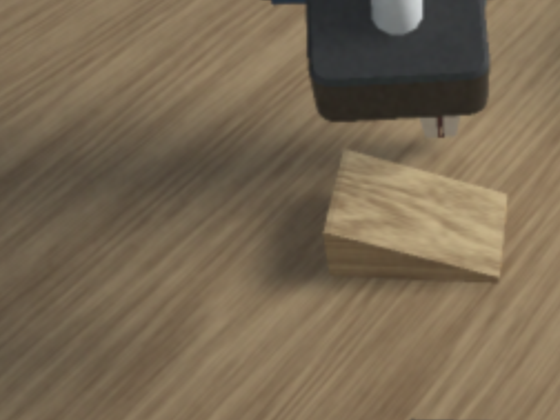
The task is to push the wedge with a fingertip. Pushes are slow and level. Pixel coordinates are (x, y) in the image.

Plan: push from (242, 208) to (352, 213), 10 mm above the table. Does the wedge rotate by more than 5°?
No
